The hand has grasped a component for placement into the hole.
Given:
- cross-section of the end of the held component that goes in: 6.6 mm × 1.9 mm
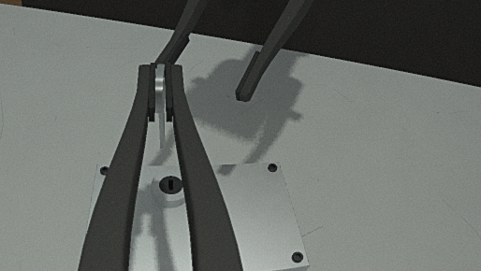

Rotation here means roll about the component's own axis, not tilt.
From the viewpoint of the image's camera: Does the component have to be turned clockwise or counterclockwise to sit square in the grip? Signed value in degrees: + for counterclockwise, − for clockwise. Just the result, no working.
5

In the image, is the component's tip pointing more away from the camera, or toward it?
Away
